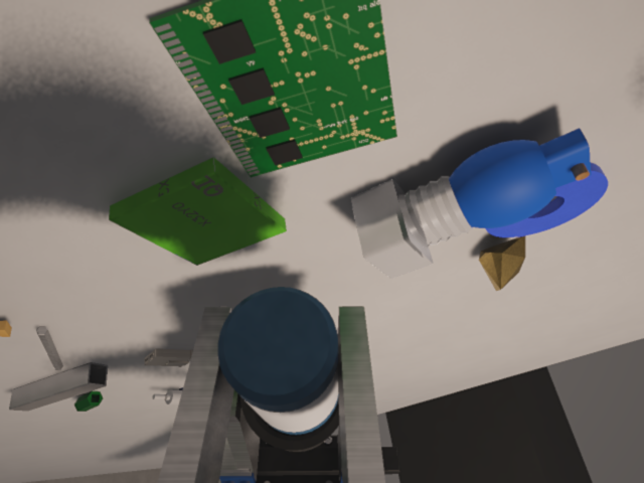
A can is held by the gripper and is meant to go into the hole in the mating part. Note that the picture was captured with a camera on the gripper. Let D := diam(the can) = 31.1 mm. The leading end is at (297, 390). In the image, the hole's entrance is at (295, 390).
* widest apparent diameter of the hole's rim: 88 px
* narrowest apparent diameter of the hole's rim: 83 px
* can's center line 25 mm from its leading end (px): (290, 373)
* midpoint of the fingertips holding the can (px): (286, 328)
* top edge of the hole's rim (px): (296, 348)
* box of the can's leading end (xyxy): [261, 354, 333, 428]
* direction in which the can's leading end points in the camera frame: [0.04, 0.50, 0.87]
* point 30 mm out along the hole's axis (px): (292, 378)
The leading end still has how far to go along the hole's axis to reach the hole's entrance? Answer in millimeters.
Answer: Hard to tell when looking along the axis: about 3 to 23 mm. A side view would help.
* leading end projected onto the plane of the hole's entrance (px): (298, 395)
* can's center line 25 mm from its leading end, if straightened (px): (295, 379)
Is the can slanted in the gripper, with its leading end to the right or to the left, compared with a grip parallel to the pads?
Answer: right
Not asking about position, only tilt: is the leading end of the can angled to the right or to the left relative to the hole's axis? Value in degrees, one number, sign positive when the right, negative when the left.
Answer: 4
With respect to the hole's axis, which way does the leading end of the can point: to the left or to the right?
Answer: right
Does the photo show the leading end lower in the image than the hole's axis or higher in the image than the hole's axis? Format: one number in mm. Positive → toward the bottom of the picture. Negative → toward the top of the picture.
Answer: 2.2
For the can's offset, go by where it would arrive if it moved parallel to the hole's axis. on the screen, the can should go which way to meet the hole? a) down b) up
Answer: b
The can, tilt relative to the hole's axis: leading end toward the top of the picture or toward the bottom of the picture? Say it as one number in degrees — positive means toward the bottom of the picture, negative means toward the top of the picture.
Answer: 4
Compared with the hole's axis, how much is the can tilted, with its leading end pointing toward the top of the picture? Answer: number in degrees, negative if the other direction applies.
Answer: -4
